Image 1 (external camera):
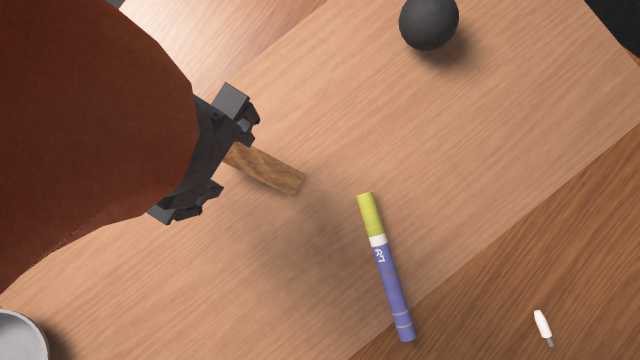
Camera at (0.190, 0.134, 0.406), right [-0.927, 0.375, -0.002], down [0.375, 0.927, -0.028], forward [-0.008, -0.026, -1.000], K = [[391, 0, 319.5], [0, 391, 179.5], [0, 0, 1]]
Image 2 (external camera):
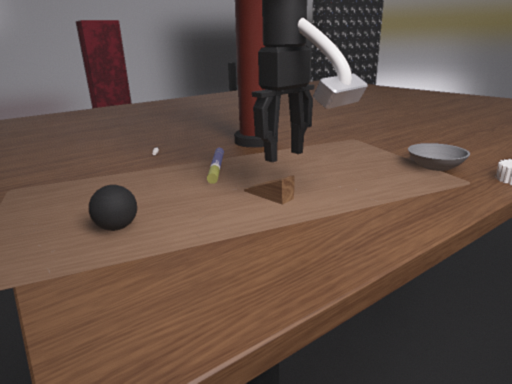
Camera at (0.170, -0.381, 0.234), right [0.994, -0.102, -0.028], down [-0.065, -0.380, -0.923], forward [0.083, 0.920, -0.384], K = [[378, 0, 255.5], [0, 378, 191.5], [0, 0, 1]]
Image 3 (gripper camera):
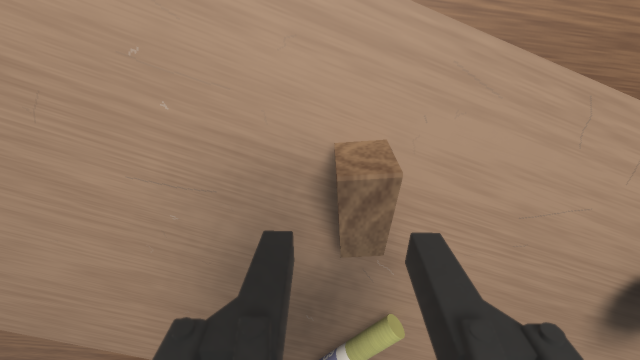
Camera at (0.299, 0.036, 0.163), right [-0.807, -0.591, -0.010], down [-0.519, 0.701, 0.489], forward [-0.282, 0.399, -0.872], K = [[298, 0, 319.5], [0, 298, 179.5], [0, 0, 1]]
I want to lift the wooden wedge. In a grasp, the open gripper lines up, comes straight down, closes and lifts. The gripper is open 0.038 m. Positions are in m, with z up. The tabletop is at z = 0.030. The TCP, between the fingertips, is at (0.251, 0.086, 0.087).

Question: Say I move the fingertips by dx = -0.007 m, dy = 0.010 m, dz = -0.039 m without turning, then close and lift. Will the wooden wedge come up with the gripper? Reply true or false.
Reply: false

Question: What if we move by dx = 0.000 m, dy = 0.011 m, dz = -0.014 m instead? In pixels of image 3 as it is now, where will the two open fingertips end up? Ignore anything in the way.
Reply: (281, 238) and (379, 239)

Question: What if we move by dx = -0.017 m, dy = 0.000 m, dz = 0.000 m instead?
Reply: (335, 269) and (443, 271)

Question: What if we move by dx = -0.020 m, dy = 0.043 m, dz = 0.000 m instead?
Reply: (274, 333) and (367, 334)

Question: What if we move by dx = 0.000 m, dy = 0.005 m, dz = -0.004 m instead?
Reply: (287, 247) and (394, 249)

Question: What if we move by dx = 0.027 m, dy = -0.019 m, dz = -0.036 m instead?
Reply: (270, 121) and (368, 122)
